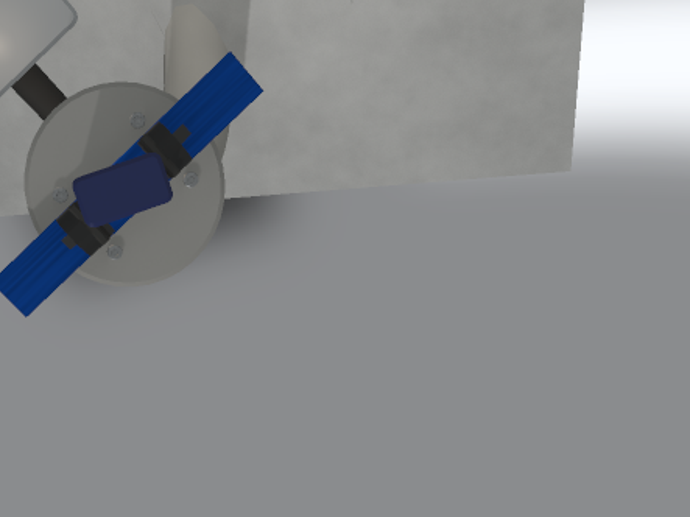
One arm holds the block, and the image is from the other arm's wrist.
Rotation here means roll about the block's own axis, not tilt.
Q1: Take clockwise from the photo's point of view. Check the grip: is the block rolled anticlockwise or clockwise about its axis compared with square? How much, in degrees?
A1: 24 degrees clockwise
